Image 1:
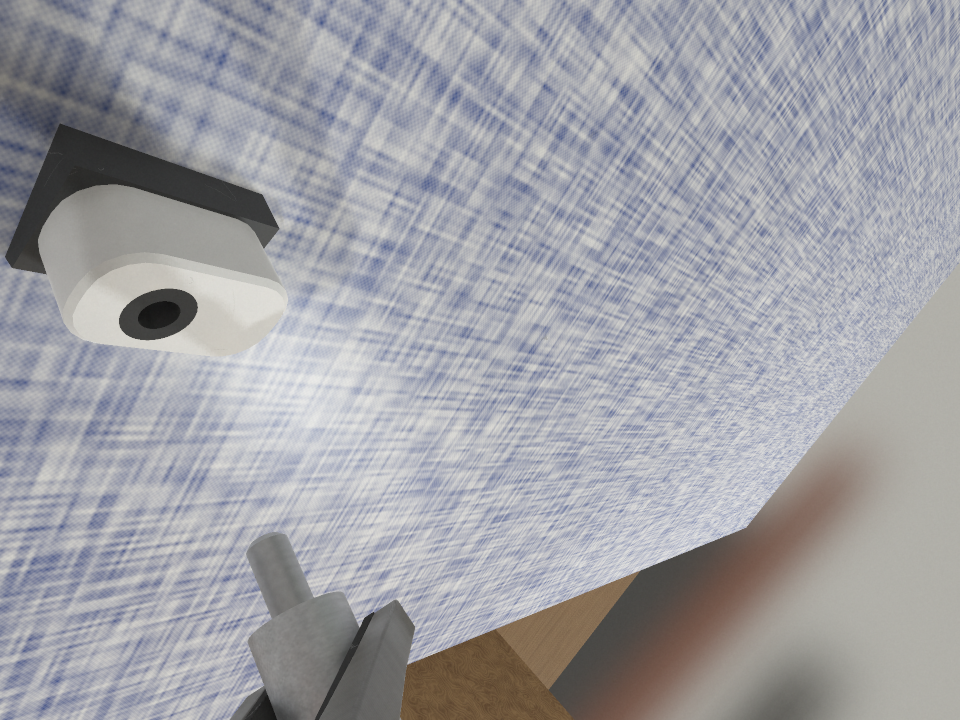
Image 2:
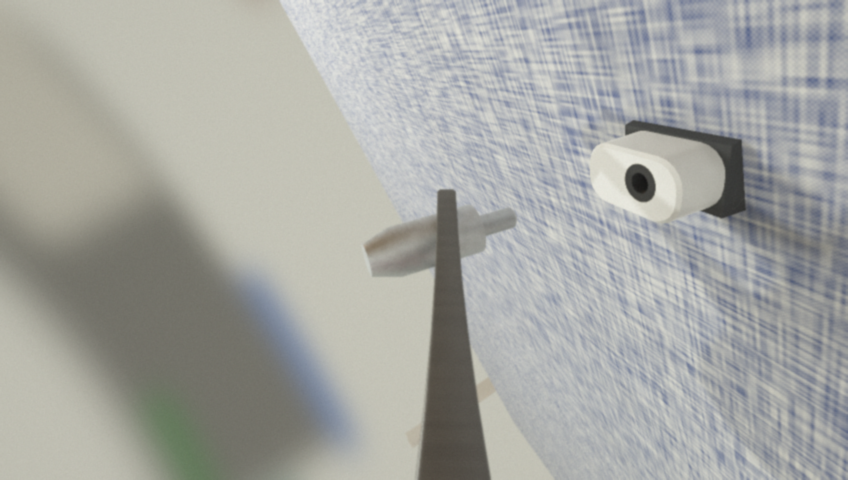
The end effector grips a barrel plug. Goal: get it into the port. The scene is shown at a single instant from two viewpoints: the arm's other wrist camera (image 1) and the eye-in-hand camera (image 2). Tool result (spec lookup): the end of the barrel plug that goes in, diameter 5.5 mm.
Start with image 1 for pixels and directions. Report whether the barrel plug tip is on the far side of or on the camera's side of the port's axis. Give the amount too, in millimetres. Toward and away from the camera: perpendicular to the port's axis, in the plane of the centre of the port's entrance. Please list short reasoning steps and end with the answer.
Image 1: tip at (264, 539), port at (159, 315)
Image 2: tip at (513, 216), port at (639, 183)
Let g be the gap along the axis, d the offset away from image 1's camera, and s the offset to the right in image 1
s ≈ 1.1 mm
In image 1 it looks 31.3 mm out along the axis: 0.78 g + 0.63 d = 31.3
In image 2 it looks -2.7 mm across the axis (down is positive): -0.98 d + 0.21 s = -2.7
Solving: g = 37.7 mm, d = 3.0 mm
Answer: Far side, 3.0 mm

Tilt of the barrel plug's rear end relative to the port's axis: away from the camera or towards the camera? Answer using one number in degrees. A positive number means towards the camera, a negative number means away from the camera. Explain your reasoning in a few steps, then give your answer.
Tip at (264, 539)
10 mm back along its center line: (294, 610)
If it were straight, that would be at (294, 609)
The difference has a component of 0.9 px away from the camera
At about 2.18 px/mm, that's 0.9 / 2.18 = 0.4 mm
Its rear end leans asin(0.4 / 10) = 2° that way, so its tip points towards the camera
Answer: -2
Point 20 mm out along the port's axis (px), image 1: (205, 422)
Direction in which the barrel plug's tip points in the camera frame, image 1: [-0.48, -0.78, 0.39]
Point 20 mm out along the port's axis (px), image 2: (578, 204)
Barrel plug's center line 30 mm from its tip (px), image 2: (403, 249)
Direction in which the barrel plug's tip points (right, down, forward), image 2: [0.93, -0.28, 0.23]
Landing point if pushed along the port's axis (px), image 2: (632, 175)
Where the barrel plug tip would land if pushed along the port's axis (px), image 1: (171, 324)

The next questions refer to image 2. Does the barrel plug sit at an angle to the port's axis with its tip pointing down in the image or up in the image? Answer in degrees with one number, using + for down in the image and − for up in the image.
+2
